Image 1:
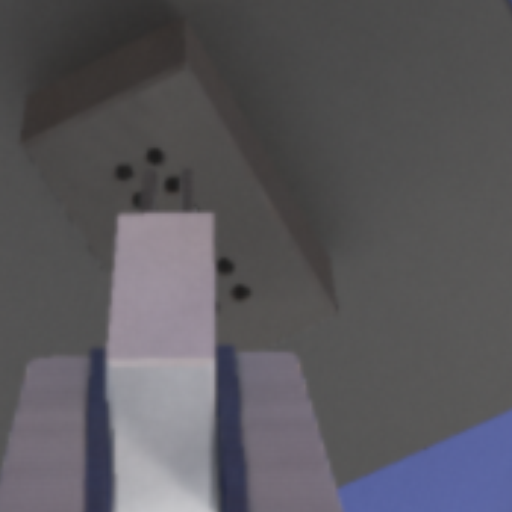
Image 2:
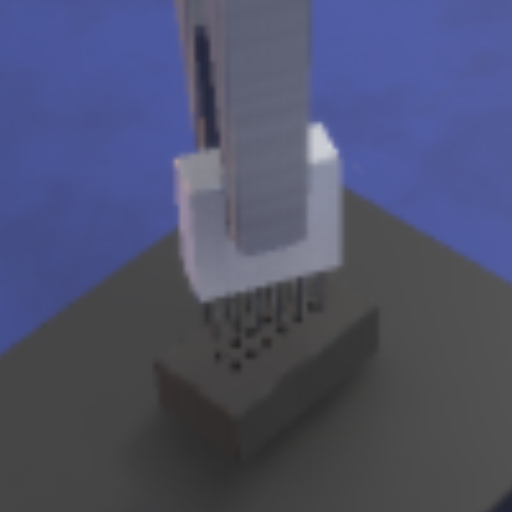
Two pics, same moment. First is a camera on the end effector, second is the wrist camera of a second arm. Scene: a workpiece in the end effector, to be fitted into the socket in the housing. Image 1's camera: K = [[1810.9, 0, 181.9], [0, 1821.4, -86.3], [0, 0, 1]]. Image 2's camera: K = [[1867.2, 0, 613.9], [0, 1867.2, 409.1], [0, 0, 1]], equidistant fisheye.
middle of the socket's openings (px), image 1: (182, 234)
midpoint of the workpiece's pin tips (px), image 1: (170, 255)
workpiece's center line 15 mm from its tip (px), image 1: (166, 387)
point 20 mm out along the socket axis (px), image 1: (187, 407)
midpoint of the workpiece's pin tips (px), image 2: (265, 316)
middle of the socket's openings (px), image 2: (266, 330)
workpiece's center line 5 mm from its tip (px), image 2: (263, 285)
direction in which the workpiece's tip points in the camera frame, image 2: [-0.09, 0.66, 0.74]
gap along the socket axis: 3.2 mm
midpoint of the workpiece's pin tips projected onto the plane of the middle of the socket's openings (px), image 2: (266, 336)
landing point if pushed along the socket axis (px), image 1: (169, 231)

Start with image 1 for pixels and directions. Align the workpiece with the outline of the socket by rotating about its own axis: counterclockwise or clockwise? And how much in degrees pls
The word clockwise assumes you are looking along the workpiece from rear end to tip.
28.0° counterclockwise

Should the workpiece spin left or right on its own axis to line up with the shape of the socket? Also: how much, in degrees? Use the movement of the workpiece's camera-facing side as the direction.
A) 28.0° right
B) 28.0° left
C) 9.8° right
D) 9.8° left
B

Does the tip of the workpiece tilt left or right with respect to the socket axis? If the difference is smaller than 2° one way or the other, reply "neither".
neither

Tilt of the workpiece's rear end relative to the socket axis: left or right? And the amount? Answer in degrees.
1.5° left
